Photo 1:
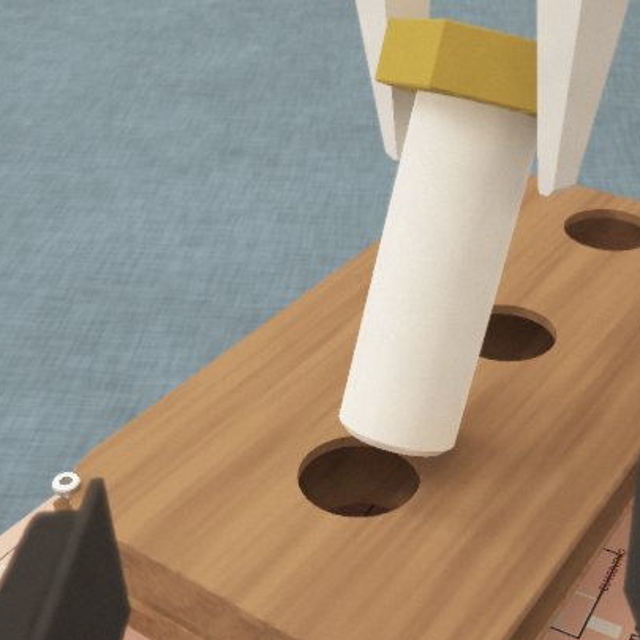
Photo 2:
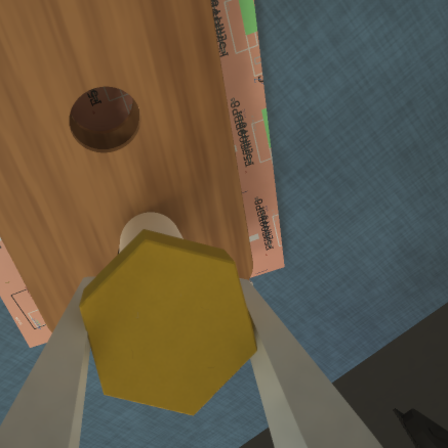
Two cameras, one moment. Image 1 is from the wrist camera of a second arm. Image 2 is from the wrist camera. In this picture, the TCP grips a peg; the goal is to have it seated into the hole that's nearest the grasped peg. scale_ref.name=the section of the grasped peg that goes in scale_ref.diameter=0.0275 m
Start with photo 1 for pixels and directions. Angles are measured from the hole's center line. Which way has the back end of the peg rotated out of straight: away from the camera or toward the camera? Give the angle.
Away from the camera, 23°

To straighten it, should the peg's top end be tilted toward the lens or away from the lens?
Toward the lens, 23 degrees.

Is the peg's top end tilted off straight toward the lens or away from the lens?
Away from the lens, 23 degrees.

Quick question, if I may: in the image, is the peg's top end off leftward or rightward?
It is off 13° rightward.

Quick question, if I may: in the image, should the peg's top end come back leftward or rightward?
It should come back 13° leftward.

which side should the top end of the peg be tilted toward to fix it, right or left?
left

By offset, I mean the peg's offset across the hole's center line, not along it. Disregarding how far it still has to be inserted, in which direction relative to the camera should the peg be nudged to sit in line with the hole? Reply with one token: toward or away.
toward

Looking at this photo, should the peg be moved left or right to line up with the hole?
It should be moved left.

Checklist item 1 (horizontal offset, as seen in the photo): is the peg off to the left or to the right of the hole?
Right
